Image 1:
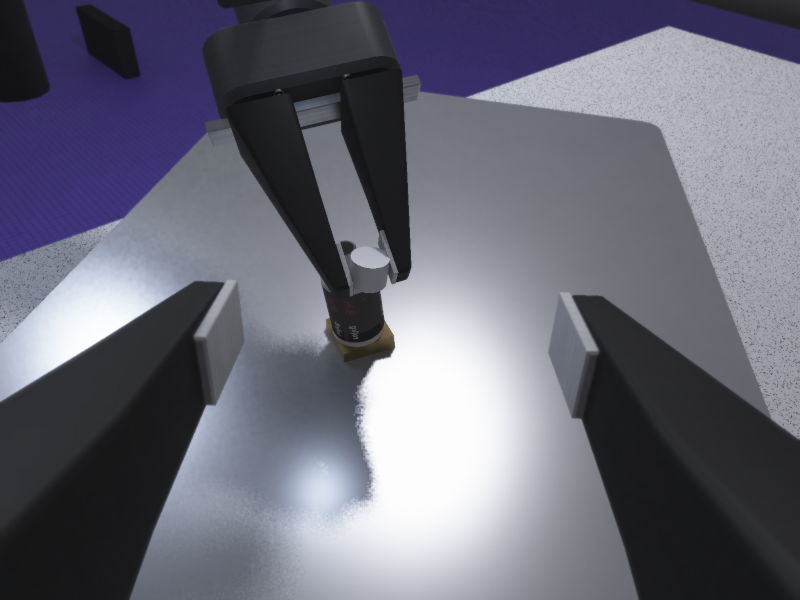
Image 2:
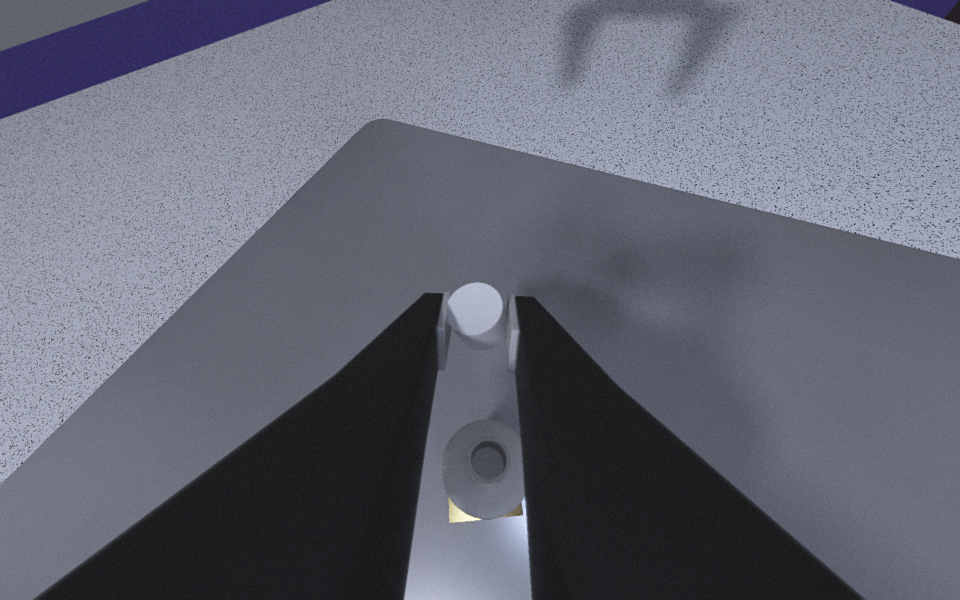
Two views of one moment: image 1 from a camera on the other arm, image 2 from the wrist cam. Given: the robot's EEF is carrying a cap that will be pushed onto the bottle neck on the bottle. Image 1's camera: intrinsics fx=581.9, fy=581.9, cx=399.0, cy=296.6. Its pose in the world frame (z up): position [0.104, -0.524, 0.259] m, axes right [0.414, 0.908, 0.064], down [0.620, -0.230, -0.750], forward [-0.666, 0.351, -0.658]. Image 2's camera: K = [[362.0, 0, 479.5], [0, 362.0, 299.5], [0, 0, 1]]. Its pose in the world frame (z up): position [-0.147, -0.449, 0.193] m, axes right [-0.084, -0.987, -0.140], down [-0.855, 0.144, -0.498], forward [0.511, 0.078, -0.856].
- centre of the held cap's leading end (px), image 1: (367, 281)
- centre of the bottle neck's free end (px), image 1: (343, 248)
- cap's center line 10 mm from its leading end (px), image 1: (369, 264)
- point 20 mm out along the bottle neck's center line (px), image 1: (337, 218)
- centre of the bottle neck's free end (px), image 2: (488, 459)
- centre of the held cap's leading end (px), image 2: (483, 325)
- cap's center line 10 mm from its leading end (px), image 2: (476, 313)
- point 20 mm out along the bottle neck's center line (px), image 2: (491, 449)
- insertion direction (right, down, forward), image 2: [-0.02, 0.51, 0.86]
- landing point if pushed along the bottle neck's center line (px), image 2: (482, 338)
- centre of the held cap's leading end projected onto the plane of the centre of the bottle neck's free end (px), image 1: (370, 297)

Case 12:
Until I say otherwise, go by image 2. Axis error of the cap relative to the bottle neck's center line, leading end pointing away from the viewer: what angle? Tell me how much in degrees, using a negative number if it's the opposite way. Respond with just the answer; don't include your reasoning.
5

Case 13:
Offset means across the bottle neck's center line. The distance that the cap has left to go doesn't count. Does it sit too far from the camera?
Yes.

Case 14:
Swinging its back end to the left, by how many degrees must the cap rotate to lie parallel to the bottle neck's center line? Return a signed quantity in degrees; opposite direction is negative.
-13

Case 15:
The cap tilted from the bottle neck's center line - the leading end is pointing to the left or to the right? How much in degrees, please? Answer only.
right, 13 deg

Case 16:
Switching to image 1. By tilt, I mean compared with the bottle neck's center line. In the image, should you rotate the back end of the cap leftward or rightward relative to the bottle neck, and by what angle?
Leftward, 13°

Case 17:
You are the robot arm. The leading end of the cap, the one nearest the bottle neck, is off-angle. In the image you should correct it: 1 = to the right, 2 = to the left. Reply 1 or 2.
1
